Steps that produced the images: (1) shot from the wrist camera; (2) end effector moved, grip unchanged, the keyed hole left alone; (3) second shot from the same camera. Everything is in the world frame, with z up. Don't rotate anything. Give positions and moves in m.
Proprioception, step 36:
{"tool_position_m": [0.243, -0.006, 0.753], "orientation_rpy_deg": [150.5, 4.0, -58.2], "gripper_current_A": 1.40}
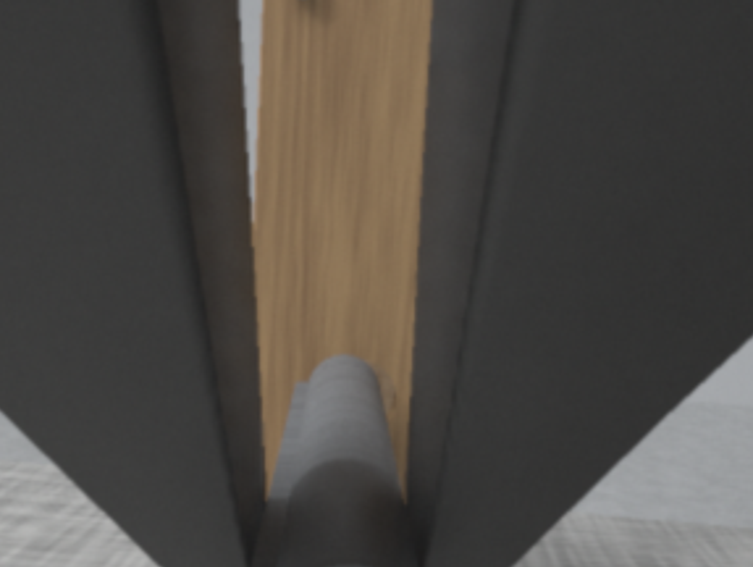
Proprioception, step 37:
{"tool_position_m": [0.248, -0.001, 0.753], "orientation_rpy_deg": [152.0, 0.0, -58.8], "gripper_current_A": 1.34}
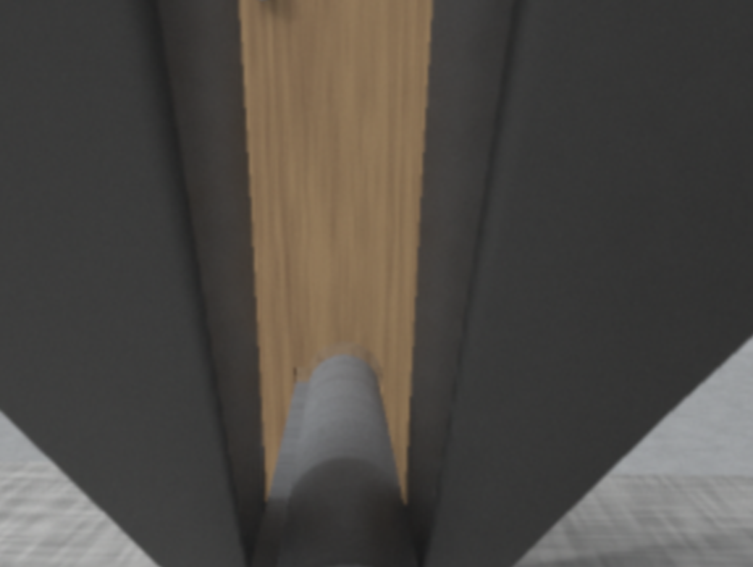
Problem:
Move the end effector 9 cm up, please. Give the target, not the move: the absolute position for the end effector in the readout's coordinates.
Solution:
[0.248, -0.001, 0.843]

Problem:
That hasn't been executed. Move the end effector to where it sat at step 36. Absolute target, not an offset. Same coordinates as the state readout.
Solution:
[0.243, -0.006, 0.753]
